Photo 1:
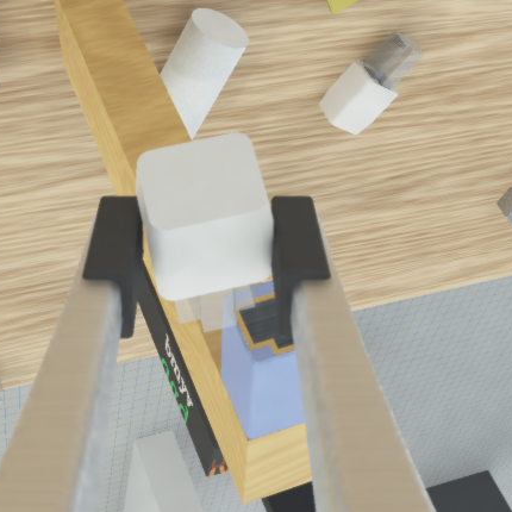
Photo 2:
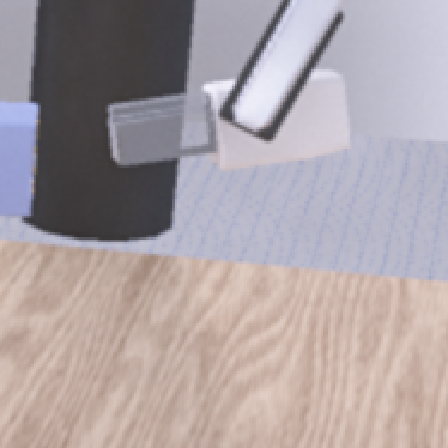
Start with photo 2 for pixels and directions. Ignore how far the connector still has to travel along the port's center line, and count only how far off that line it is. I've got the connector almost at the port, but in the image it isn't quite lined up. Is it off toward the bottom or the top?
top

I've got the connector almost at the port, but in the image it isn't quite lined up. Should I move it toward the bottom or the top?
bottom

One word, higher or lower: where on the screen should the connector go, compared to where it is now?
lower

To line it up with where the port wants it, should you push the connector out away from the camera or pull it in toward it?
Pull in

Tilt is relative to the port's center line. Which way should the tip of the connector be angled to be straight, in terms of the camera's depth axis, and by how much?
Away from the camera, 4°

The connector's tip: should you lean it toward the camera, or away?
away

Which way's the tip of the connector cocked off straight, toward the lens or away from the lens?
Toward

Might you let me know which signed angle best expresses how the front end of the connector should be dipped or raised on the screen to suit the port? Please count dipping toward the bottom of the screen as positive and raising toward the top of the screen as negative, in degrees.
-11°

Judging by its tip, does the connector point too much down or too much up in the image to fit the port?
down

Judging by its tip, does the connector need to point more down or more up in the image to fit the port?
up
